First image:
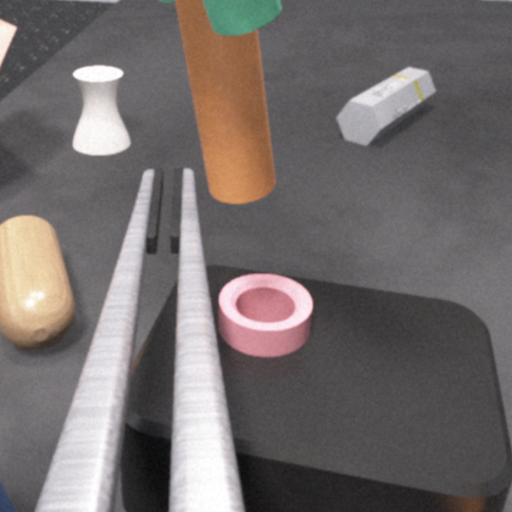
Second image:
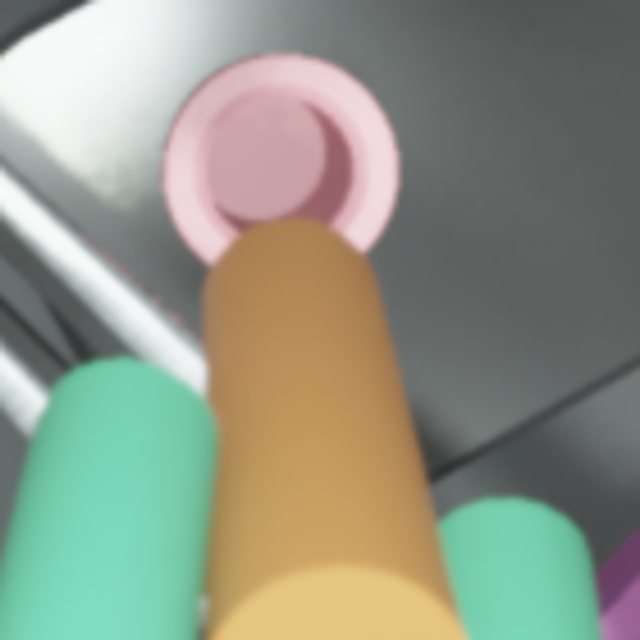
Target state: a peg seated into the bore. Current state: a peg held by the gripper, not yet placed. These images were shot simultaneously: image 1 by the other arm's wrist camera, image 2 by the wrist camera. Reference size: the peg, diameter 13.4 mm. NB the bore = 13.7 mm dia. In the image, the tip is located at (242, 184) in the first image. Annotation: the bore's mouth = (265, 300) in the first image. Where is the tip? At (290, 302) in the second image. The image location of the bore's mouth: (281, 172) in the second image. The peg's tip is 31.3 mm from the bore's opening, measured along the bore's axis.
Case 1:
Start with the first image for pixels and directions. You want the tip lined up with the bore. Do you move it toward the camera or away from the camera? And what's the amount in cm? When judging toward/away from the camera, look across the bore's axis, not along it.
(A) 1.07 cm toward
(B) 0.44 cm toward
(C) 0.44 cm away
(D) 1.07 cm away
C
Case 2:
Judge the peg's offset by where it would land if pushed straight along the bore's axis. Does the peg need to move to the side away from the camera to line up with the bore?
Yes
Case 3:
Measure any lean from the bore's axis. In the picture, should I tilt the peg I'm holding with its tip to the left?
Yes
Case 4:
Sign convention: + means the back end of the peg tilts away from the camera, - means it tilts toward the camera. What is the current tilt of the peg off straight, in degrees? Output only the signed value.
-6
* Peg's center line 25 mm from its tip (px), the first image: (225, 69)
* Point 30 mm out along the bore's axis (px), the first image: (273, 182)
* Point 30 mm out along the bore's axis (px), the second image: (319, 203)
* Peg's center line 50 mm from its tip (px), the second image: (328, 604)
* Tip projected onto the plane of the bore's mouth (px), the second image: (256, 253)
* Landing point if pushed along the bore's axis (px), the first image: (236, 310)
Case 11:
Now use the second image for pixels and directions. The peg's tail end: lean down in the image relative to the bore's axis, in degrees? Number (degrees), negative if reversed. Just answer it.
11
